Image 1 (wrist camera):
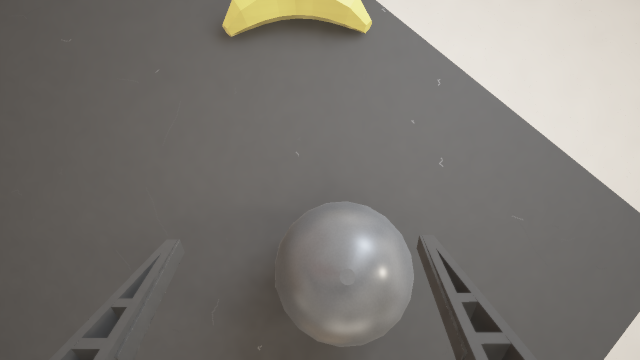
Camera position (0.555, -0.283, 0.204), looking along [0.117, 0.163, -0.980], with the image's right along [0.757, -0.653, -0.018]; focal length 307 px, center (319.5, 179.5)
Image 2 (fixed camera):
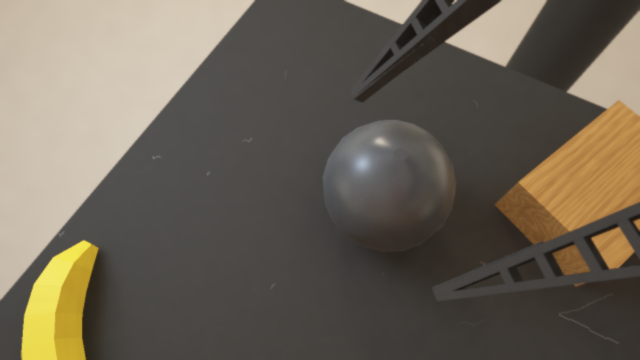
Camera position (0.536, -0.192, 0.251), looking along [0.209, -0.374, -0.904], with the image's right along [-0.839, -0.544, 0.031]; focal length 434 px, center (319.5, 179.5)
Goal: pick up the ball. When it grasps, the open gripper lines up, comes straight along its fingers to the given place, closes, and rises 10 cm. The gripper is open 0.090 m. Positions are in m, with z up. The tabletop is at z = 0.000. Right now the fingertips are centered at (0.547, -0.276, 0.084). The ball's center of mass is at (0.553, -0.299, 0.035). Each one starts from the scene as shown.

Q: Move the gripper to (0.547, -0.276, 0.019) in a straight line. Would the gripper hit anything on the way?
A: Yes.

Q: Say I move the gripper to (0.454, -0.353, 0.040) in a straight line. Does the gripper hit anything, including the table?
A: No

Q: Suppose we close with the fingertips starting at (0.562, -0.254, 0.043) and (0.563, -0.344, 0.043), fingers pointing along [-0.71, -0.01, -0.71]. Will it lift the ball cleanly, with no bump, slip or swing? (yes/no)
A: yes
